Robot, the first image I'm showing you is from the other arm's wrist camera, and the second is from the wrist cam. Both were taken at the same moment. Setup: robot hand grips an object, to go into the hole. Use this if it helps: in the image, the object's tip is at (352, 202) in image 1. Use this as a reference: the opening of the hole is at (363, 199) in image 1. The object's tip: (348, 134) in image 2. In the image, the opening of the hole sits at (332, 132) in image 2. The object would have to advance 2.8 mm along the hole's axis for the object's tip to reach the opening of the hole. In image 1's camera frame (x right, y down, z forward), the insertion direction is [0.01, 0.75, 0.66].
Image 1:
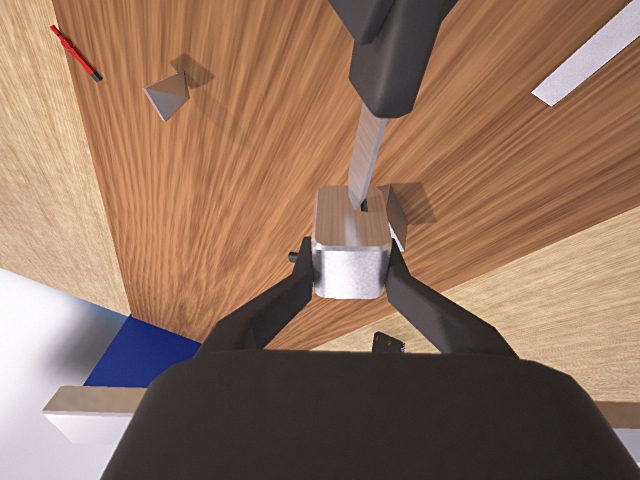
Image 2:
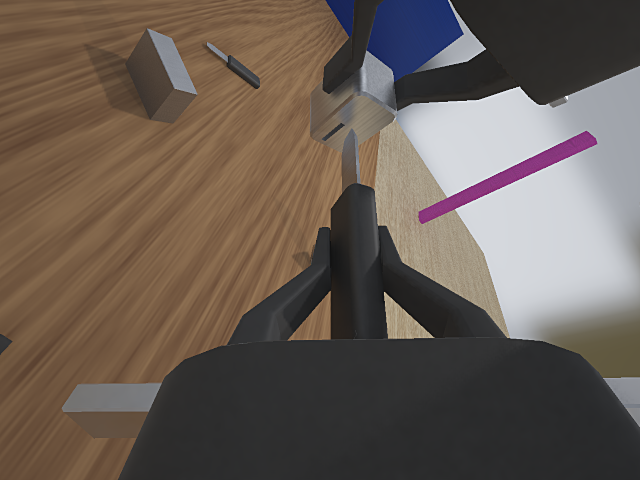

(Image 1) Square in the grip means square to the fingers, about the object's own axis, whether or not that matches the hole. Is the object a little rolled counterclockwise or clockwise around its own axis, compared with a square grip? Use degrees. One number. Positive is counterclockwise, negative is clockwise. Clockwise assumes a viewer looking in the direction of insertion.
-24.8
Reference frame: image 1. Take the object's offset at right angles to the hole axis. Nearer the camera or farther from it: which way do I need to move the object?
Farther from it.
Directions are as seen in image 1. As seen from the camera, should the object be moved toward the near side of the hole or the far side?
far
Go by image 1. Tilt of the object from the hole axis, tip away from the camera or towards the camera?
Away
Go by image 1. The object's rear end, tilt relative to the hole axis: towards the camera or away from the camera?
Towards
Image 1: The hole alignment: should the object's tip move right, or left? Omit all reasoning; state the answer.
Right
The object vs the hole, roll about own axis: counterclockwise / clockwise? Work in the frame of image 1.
Counterclockwise
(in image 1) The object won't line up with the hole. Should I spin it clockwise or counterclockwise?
Spin it 15.9° clockwise.
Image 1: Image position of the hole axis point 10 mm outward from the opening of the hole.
(365, 175)
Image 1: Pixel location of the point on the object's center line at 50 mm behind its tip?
(392, 32)
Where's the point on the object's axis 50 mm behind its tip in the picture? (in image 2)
(352, 230)
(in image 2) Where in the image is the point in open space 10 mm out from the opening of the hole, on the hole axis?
(333, 151)
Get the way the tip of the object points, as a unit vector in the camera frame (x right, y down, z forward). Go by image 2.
[0.01, -0.87, 0.49]
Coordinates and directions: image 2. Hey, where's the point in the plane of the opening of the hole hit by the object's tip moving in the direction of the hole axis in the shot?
(348, 129)
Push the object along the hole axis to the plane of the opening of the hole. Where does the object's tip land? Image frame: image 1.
(351, 209)
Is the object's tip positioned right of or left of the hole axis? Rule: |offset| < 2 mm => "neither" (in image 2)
Right
